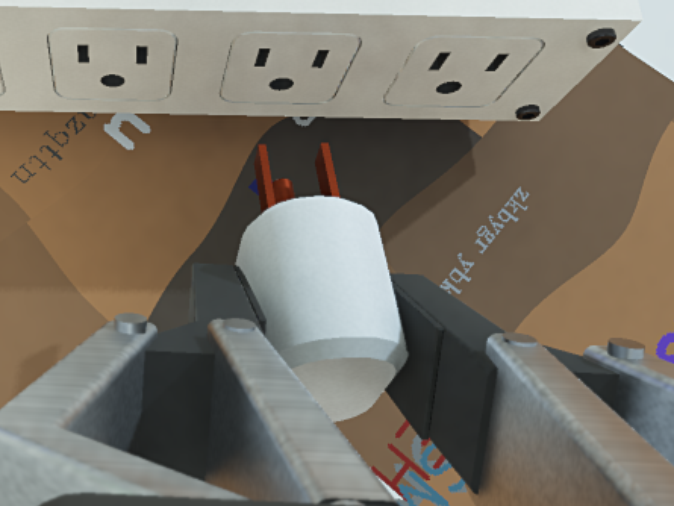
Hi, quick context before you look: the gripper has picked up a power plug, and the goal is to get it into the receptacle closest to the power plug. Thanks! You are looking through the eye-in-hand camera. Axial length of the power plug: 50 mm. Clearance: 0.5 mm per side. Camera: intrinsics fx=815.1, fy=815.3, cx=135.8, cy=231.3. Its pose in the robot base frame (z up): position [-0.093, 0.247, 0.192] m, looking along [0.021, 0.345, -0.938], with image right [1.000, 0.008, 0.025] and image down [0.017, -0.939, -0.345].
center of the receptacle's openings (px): (286, 70)
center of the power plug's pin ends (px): (285, 167)
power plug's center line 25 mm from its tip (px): (304, 271)
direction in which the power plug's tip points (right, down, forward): [-0.05, -0.85, 0.53]
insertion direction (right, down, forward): [0.01, -0.94, 0.35]
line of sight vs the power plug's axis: 55°
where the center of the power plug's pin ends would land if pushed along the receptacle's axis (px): (279, 63)
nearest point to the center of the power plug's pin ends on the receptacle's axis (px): (293, 173)
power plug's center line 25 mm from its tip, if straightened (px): (292, 281)

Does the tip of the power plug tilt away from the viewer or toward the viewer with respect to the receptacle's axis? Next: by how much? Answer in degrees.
11° away

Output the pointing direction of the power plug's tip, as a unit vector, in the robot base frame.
[-0.05, 0.98, -0.21]

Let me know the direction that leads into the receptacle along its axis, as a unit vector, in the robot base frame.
[0.00, 1.00, 0.00]

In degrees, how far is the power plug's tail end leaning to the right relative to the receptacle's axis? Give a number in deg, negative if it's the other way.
5

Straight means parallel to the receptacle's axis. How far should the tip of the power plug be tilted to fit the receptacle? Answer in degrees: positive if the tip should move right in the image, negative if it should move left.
+5°

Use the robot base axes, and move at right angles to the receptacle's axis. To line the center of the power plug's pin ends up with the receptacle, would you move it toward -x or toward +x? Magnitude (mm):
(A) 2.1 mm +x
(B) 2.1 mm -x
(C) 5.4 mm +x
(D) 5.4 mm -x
A

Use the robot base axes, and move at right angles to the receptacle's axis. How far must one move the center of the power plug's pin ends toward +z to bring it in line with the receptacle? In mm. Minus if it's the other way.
-3.0

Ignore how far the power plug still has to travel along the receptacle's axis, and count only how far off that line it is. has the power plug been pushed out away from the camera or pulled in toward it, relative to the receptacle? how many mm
pulled in toward the camera, 3.3 mm

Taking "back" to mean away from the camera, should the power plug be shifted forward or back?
back

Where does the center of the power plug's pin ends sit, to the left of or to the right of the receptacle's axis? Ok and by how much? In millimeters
1.4 mm left

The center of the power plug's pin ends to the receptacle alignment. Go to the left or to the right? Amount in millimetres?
1.4 mm right
